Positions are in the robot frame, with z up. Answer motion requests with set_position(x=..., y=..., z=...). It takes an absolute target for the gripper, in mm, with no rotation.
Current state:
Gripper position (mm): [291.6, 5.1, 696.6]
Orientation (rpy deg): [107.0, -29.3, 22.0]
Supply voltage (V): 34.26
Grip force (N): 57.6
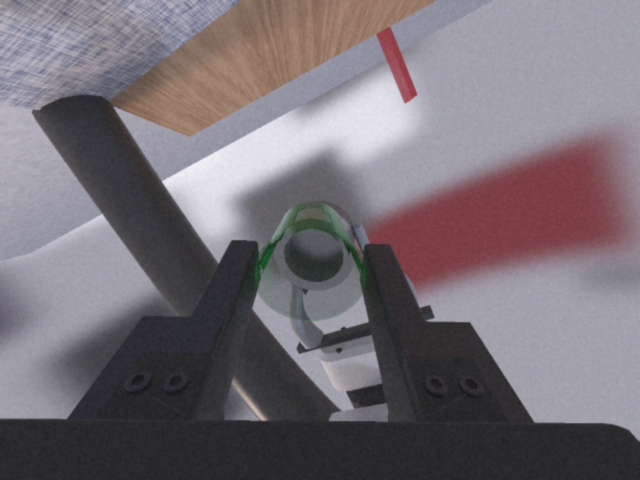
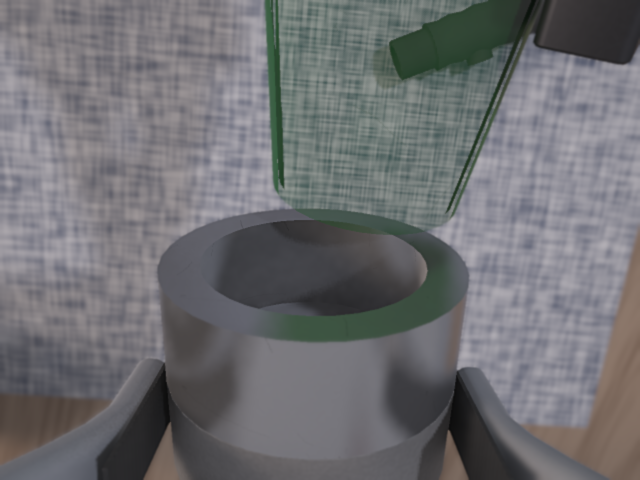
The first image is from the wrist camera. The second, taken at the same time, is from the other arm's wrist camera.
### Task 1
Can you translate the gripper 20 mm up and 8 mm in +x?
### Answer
set_position(x=299.6, y=5.1, z=716.6)
